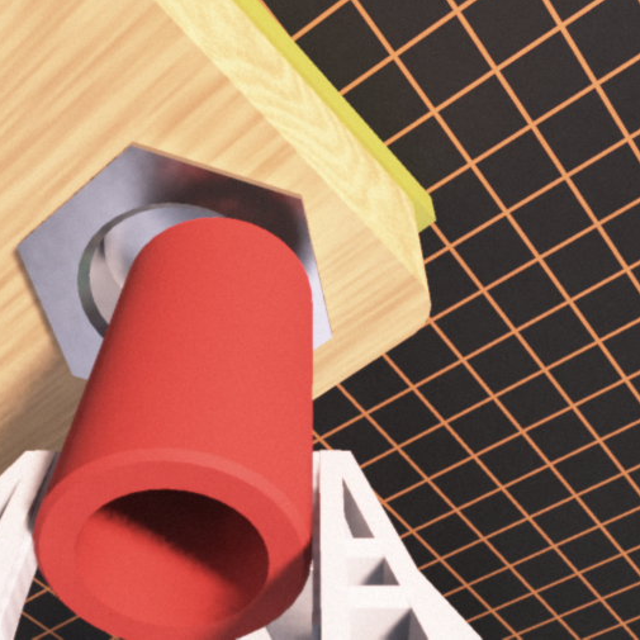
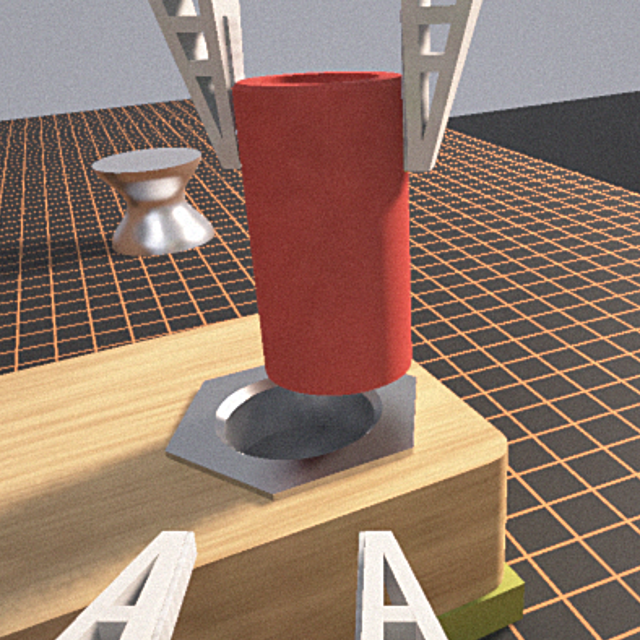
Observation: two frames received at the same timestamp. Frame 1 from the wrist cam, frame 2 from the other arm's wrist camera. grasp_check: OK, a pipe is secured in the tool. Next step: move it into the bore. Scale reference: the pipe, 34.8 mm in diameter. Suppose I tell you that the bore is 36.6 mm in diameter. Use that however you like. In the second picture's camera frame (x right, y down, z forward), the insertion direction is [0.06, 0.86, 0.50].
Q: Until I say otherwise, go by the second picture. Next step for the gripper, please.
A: Swing the pipe's rear end 3° to the near side, pivoting on its tip. Shift the pipe 10.8 mm left and 1.6 mm to the near side. Then guide it straight in.
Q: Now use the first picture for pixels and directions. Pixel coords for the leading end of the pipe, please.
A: (219, 302)
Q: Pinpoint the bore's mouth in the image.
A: (179, 293)
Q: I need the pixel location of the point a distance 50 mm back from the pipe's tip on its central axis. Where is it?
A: (185, 491)
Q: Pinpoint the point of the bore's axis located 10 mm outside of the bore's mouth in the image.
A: (172, 322)
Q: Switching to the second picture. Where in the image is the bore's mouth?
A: (298, 411)
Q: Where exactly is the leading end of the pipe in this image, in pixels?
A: (338, 361)
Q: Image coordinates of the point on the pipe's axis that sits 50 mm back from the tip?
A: (323, 142)
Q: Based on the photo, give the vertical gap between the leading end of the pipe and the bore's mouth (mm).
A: 11.3 mm
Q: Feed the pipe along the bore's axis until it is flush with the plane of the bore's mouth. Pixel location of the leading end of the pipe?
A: (342, 402)
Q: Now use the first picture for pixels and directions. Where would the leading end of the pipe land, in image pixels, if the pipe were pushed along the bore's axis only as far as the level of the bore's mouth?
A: (225, 270)
